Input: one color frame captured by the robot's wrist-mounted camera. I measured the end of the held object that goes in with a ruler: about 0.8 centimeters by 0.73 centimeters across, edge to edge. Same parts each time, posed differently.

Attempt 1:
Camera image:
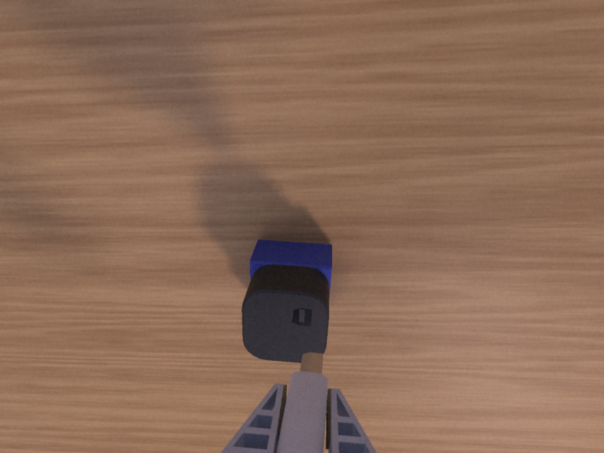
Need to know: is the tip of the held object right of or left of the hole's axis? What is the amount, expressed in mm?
5 mm right
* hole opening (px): [301, 317]
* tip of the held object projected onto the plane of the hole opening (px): [314, 320]

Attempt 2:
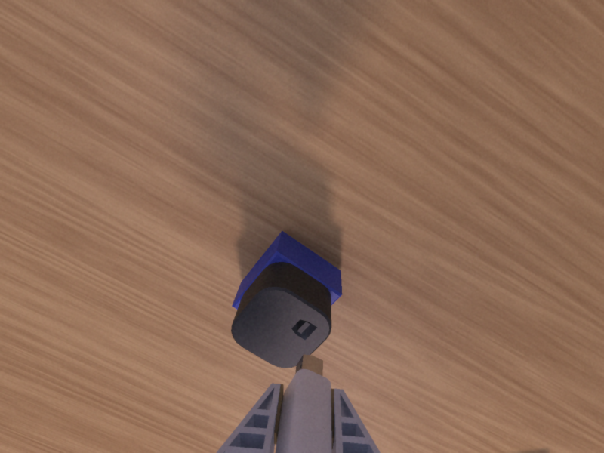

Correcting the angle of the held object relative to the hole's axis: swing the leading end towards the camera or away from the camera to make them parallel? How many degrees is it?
6° towards

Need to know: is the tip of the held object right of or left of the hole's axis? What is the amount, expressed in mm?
3 mm right
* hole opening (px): [303, 329]
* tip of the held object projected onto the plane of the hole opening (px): [311, 322]

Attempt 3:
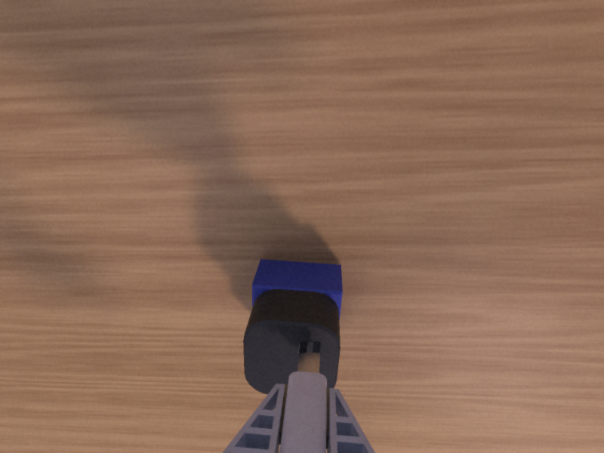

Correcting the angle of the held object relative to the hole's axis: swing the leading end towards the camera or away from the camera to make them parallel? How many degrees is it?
0°

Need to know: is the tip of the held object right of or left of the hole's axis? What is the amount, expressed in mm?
0 mm
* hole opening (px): [309, 350]
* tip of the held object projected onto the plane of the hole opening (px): [309, 350]

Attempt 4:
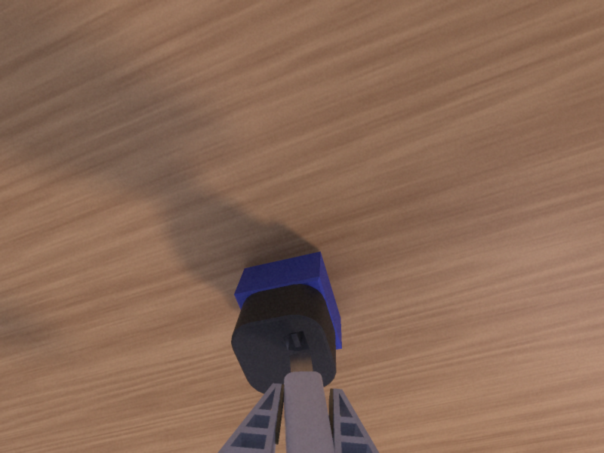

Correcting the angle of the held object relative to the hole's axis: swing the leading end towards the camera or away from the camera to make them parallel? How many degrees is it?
3° towards

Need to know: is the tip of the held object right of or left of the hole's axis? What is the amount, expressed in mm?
2 mm right
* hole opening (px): [295, 341]
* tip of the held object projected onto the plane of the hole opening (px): [300, 349]

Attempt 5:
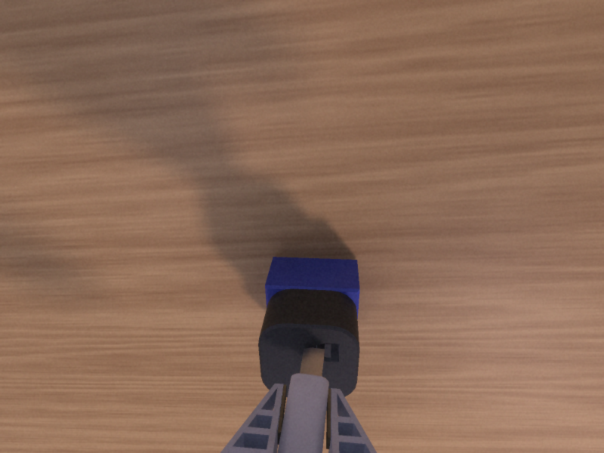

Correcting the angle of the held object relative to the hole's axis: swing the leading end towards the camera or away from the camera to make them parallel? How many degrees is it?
10° away

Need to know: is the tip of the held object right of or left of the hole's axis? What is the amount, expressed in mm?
5 mm left
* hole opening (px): [327, 352]
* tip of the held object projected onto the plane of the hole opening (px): [314, 352]

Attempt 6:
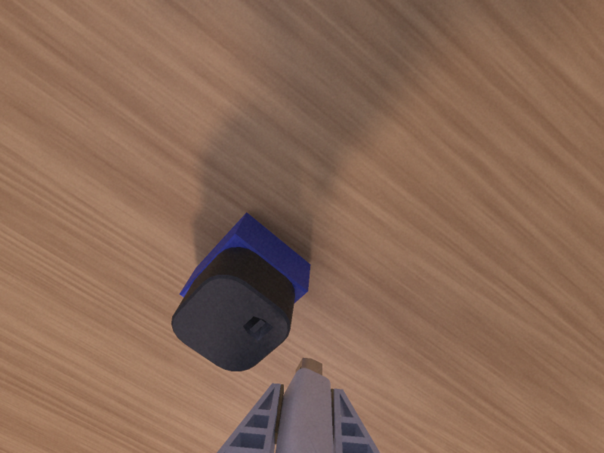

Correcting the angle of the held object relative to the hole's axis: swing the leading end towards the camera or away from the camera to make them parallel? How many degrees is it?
12° towards

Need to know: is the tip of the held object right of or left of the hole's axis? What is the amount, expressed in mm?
20 mm right
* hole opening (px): [257, 327]
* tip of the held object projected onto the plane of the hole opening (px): [308, 362]

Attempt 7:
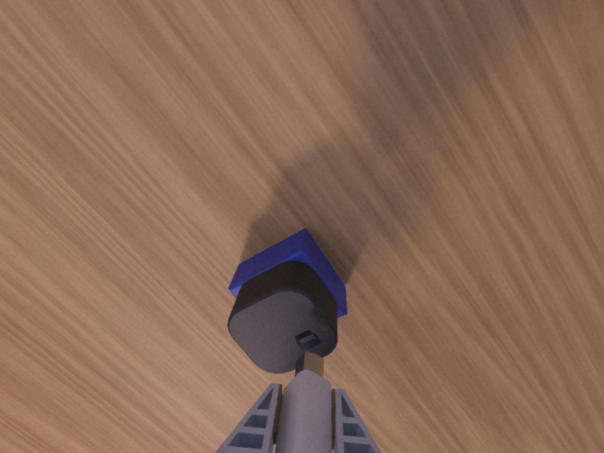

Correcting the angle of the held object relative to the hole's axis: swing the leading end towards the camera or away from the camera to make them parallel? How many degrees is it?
0°

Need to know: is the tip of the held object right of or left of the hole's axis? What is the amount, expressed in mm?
1 mm right
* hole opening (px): [307, 340]
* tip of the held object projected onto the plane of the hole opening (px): [310, 338]

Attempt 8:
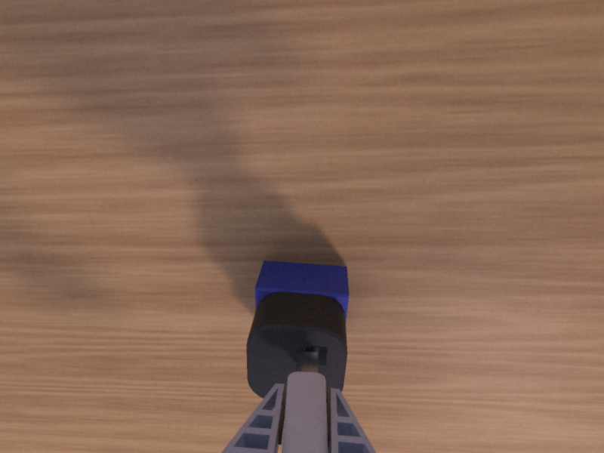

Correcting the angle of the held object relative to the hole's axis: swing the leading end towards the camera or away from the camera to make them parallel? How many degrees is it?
1° away

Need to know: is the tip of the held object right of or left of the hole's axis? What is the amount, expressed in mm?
3 mm left
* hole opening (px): [315, 355]
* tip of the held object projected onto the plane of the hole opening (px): [306, 359]
